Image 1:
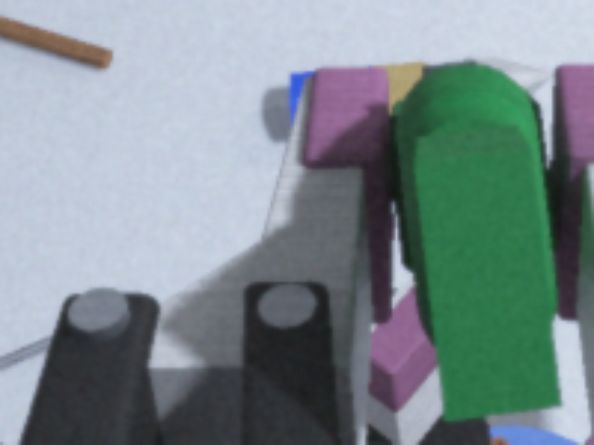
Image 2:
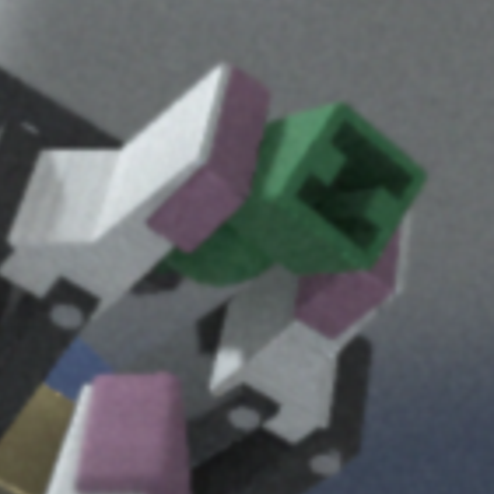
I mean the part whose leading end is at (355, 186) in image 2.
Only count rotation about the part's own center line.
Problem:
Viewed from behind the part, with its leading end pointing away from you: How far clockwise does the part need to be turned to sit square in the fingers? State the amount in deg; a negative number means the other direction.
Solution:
6
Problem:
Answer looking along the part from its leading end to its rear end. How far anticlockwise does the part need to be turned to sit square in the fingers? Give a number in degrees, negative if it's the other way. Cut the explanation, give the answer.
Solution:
6
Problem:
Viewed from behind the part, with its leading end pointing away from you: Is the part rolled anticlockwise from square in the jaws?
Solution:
Yes
